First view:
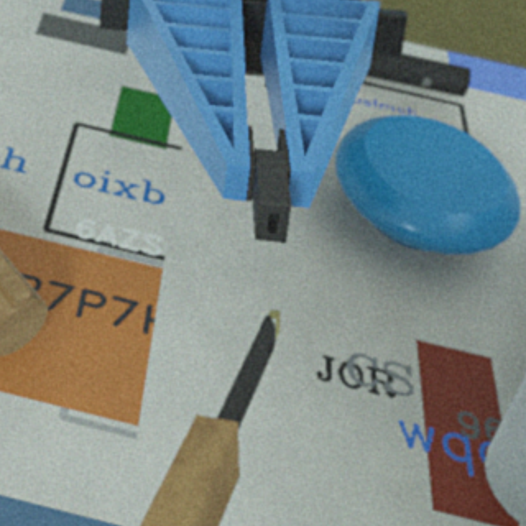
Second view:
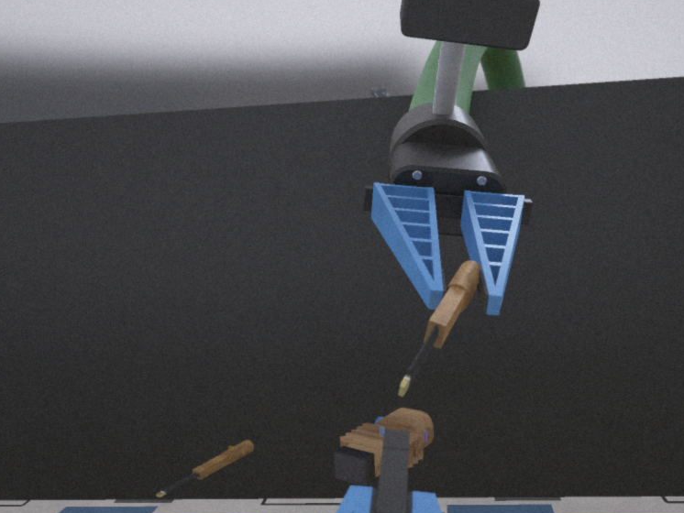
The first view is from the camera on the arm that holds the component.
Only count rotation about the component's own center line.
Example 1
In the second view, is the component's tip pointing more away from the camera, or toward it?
Toward

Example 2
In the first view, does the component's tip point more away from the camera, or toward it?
Away
